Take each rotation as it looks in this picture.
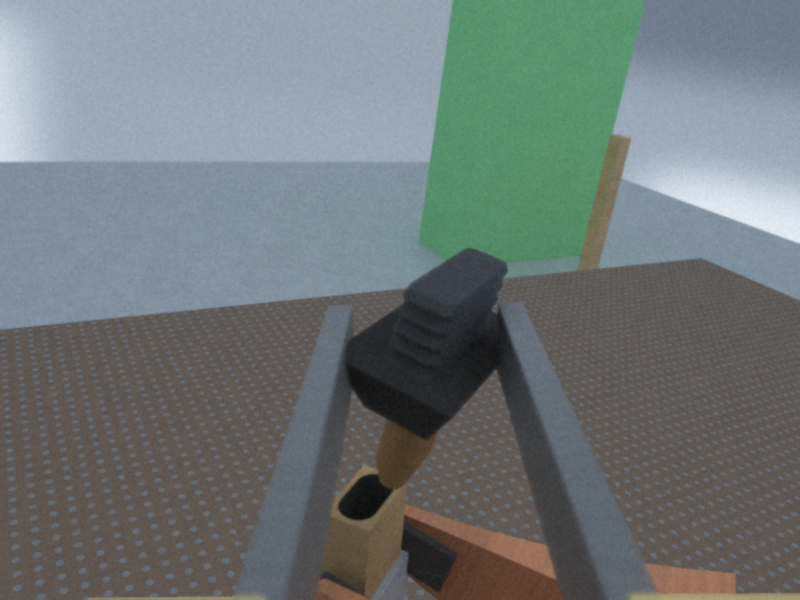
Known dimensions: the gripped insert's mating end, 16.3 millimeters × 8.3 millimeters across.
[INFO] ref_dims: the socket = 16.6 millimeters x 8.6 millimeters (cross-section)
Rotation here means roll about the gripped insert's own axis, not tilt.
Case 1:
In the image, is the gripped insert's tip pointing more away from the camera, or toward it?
away
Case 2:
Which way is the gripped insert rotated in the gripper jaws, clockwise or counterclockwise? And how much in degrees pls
clockwise, 28°
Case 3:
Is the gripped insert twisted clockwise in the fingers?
yes
